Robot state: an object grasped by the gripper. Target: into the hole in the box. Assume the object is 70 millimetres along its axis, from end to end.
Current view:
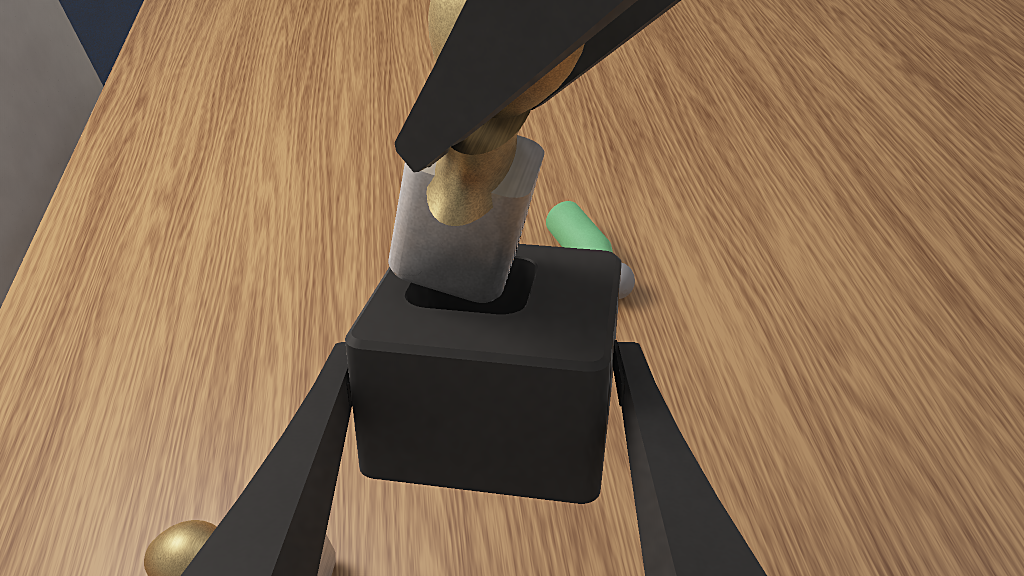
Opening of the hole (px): [473, 280]
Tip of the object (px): [453, 259]
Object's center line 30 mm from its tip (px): [481, 139]
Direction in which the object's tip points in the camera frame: [-0.22, 0.76, 0.61]
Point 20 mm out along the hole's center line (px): [471, 195]
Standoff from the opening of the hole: 4.1 mm
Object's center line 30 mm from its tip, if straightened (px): [449, 125]
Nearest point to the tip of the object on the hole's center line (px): [473, 263]
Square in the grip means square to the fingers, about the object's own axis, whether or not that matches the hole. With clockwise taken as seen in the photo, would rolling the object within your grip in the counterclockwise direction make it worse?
Yes
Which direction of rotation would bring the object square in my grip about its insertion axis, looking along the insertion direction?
Clockwise
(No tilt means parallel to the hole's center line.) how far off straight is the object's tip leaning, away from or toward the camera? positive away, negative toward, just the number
+10°
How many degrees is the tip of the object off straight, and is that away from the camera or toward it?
10°, away from the camera
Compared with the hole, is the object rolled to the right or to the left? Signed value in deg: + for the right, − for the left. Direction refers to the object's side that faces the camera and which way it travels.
-1
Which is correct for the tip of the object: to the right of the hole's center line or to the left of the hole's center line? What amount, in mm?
Left, 4.2 mm
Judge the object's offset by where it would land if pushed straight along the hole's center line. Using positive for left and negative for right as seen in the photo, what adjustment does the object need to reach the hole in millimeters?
-4.2 mm
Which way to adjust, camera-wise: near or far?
Near.
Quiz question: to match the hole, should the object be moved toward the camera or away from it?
Toward it
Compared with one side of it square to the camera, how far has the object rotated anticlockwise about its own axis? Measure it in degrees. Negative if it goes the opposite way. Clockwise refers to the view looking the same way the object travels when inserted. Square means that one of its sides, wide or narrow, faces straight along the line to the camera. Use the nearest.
-7
